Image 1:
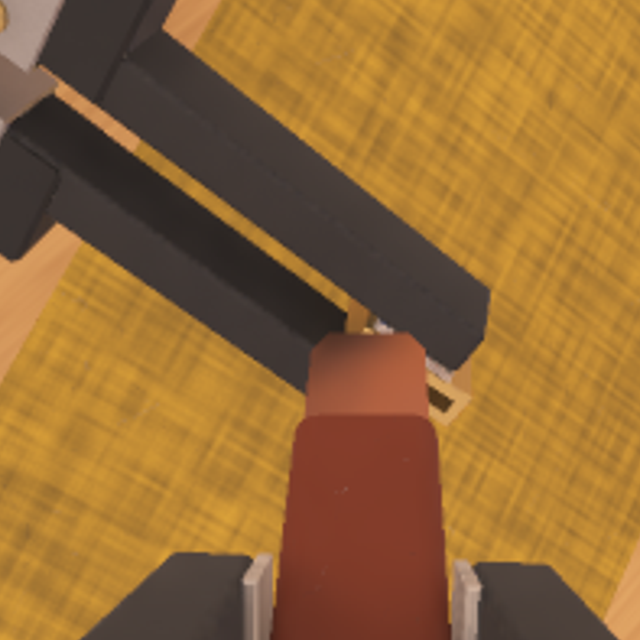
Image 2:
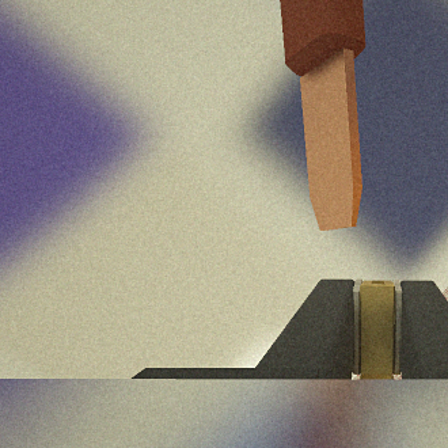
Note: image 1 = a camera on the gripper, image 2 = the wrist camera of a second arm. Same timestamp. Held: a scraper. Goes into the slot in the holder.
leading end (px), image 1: (369, 336)
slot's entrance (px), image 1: (408, 380)
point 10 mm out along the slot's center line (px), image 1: (407, 409)
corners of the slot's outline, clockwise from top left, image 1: (370, 345), (455, 401), (444, 413), (359, 358)
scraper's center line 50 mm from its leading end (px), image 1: (365, 494)
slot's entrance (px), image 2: (377, 282)
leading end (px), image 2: (337, 228)
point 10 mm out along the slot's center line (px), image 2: (378, 244)
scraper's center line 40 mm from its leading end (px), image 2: (323, 43)
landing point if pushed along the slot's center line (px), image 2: (337, 284)
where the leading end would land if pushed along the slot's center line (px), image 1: (372, 300)

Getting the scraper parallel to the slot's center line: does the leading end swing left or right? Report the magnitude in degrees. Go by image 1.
right, 2°

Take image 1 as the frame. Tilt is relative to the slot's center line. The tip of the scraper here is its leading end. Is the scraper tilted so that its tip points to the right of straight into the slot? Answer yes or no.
no

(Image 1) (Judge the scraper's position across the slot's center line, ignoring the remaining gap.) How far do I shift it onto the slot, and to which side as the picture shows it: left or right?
7.6 mm to the right

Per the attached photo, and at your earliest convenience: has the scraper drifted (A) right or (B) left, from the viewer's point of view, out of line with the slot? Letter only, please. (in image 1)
B

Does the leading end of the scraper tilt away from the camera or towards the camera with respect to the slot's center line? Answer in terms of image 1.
away

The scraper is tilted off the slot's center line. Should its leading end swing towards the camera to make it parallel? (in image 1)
yes

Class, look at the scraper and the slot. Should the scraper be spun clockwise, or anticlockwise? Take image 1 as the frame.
clockwise

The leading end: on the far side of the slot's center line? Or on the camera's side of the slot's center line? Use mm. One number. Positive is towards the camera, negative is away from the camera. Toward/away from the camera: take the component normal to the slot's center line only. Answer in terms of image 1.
+16.0

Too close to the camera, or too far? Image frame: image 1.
Too close.
